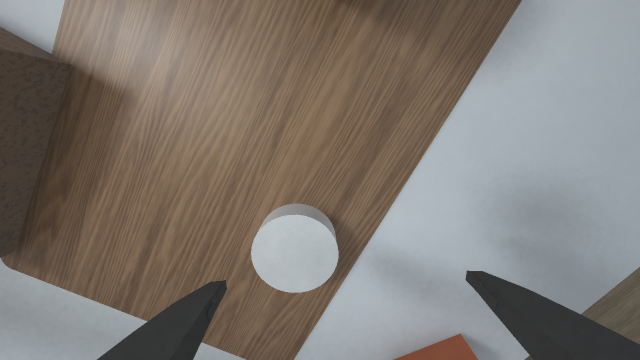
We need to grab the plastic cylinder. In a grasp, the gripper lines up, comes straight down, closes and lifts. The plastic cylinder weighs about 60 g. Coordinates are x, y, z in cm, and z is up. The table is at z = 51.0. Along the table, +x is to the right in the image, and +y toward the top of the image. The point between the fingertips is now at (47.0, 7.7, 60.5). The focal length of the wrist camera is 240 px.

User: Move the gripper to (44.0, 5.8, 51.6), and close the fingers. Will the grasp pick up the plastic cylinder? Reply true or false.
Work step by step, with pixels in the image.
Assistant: Open fingertips: (232, 229) and (352, 224)
Their height above the table: 0.6 cm
Way in: clear.
The fingers overlap it by 1.6 cm from their tips.
Width at the pads: 5.5 cm
Once gripped, the pads press on it about 20° from head-on.
Weight: about 60 g
Center of mass: (296, 247), 1.4 cm horizontally from the middle of where it's gripped
The pads can hold that.
Answer: true
